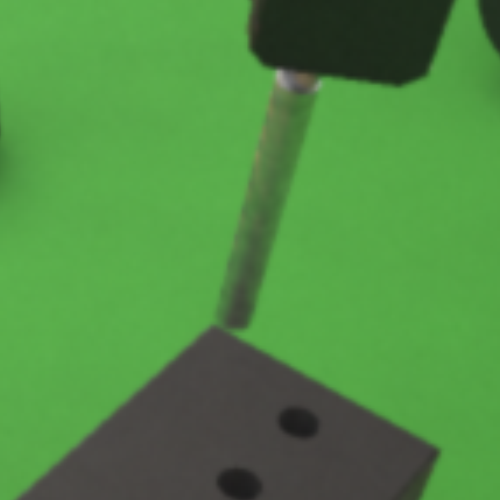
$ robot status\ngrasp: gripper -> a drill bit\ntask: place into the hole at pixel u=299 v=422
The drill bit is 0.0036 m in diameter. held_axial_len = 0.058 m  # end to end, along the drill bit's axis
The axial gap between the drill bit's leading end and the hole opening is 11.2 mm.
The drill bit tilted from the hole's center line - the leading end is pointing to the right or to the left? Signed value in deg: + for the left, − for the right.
1.3
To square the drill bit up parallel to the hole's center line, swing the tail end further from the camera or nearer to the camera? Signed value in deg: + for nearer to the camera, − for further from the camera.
-4.8
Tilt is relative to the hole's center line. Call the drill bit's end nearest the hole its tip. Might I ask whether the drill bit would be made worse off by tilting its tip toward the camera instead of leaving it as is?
No
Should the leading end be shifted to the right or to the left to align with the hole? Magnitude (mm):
9.0 mm right
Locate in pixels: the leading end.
(232, 320)
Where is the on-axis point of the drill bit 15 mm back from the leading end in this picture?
(267, 191)
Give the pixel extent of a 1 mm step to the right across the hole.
9.9
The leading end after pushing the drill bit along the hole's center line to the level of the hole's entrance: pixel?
(210, 408)
